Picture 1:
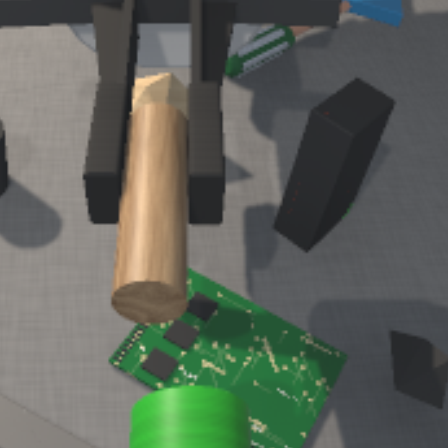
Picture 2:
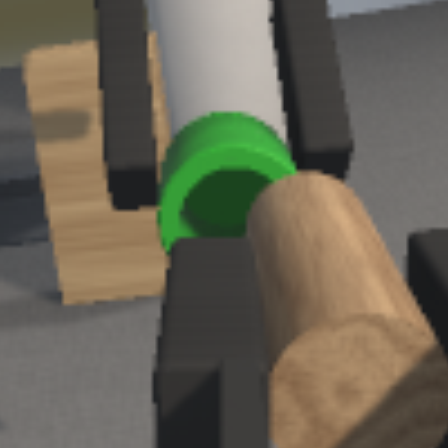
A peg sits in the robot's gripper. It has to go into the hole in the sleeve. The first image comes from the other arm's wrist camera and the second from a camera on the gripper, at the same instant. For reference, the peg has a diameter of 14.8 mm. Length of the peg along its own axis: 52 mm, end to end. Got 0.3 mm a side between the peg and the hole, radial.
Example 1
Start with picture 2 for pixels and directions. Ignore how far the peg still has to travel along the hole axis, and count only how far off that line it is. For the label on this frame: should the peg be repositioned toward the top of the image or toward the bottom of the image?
Bottom
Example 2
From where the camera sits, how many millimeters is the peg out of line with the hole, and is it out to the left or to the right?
7.6 mm, to the right
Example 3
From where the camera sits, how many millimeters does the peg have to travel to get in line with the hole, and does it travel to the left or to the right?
7.6 mm, to the left
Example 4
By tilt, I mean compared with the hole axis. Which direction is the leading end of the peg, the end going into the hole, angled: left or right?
right
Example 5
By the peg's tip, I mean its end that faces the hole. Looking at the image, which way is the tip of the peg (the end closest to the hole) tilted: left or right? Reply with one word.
right
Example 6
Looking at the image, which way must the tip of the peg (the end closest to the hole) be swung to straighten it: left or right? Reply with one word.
left
